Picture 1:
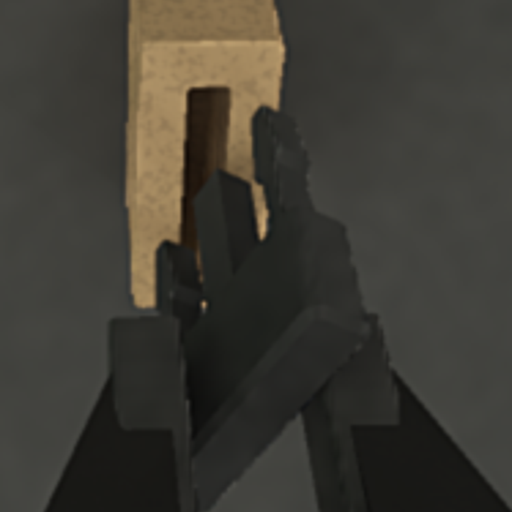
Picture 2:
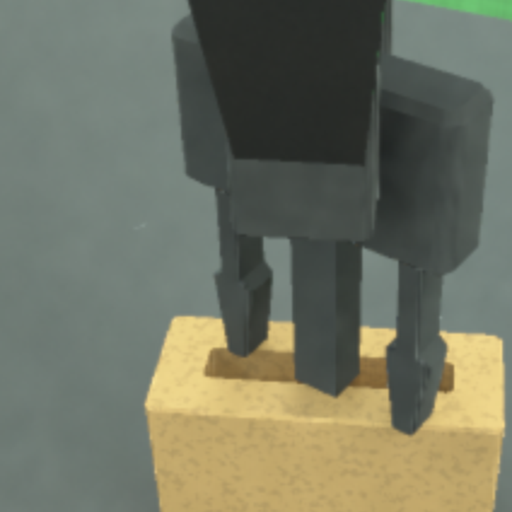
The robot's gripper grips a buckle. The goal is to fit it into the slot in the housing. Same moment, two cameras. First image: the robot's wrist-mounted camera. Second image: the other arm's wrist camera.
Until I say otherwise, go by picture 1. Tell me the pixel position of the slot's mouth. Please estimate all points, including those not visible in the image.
x=203, y=186
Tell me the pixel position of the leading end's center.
x=221, y=189
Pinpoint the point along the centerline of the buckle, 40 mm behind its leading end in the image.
x=254, y=417
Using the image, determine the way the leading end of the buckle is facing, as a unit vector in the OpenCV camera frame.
[-0.02, -0.72, 0.70]
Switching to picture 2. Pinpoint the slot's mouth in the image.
x=329, y=369
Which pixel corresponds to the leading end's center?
x=327, y=379
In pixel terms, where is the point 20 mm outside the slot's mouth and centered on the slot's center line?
x=329, y=228
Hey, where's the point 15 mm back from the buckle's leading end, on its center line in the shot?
x=326, y=276
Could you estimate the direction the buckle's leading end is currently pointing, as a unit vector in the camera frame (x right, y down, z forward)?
[-0.01, 0.76, 0.65]
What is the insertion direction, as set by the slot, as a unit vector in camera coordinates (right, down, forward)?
[-0.01, 0.76, 0.65]
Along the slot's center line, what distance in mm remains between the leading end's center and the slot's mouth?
0.5 mm
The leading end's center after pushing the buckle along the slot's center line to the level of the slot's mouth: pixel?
x=327, y=382
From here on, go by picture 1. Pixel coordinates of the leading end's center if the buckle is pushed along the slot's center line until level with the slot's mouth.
x=221, y=186
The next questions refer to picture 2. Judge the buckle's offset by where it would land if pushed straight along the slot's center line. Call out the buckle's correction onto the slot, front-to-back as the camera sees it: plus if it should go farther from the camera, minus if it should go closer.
+2.2 mm
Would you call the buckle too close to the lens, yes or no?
Yes
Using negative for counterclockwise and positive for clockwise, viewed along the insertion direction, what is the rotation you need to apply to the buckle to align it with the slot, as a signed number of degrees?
-29°
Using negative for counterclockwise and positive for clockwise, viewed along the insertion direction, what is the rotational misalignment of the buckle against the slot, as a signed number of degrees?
+29°
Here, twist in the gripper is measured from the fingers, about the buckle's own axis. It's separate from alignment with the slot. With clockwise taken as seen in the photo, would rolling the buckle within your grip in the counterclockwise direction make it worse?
No
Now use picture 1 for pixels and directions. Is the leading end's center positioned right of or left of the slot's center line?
right
